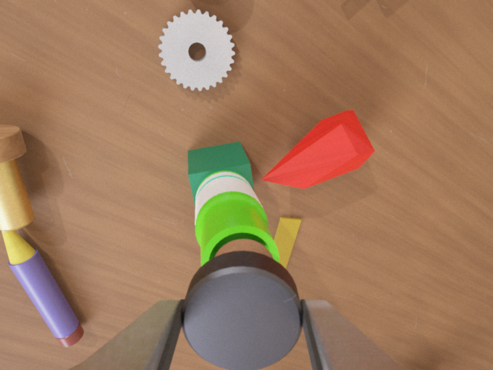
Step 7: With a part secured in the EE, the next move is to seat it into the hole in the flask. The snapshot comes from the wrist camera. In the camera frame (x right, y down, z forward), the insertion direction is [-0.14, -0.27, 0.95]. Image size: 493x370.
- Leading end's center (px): x=243, y=267
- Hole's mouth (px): x=240, y=262
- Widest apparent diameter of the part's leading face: 62 px
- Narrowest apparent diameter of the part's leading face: 56 px
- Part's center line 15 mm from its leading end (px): x=242, y=295
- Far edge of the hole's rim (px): x=247, y=289
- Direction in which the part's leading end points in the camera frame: [0.01, -0.27, 0.96]
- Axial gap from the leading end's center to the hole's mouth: 9 mm
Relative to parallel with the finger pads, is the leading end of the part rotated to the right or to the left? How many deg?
0°
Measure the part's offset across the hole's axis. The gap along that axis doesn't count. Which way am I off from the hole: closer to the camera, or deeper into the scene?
Closer to the camera.
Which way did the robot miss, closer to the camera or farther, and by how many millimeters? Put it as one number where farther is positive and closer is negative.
-3 mm
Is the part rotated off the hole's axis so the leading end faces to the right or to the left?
Right
